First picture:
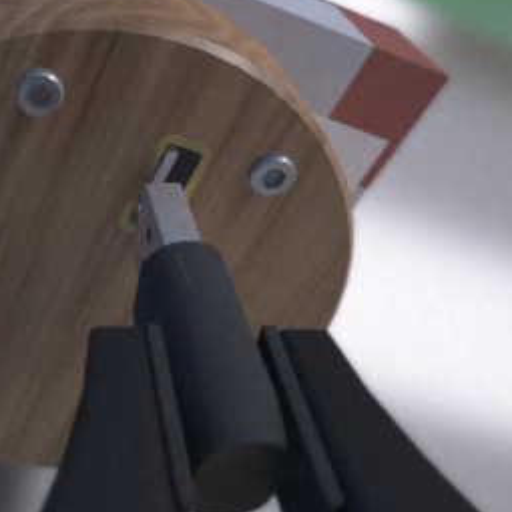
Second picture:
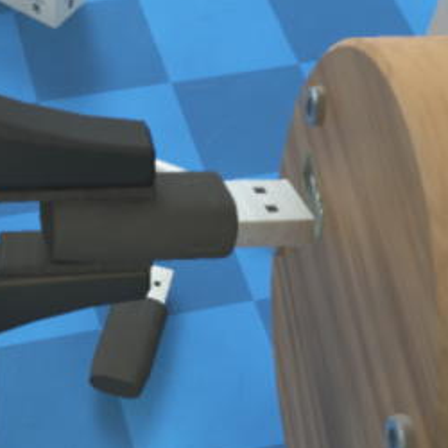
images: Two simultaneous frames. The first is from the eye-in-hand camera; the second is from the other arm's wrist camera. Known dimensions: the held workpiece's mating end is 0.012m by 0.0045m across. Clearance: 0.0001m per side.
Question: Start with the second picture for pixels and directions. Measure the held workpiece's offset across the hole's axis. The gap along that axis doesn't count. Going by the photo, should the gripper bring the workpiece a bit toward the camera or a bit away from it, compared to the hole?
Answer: A bit away from the camera, 1.9 mm.
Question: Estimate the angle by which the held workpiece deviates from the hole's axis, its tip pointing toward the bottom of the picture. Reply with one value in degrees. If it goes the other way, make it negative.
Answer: 1
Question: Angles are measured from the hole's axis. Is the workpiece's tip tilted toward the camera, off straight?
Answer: No.
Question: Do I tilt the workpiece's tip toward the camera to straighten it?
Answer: Yes.
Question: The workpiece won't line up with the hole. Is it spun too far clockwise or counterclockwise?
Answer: It's spun 19° too far counterclockwise.
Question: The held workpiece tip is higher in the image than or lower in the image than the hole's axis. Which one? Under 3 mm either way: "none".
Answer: none
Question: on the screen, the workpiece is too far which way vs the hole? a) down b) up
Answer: a
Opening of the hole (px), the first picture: (163, 189)
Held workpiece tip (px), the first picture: (155, 220)
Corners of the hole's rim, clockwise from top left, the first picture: (168, 142), (203, 154), (159, 233), (126, 223)
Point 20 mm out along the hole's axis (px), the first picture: (189, 284)
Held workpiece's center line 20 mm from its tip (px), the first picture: (192, 338)
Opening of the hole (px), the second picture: (312, 195)
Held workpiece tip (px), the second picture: (298, 211)
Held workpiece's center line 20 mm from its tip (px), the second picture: (169, 215)
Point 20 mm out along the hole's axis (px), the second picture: (180, 199)
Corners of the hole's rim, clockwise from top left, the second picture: (308, 153), (324, 216), (317, 237), (302, 175)
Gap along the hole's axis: 0.27 cm
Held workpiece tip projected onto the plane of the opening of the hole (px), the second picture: (316, 211)
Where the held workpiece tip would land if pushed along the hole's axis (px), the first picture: (152, 209)
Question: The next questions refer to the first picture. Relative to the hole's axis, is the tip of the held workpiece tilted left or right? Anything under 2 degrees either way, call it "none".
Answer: Left
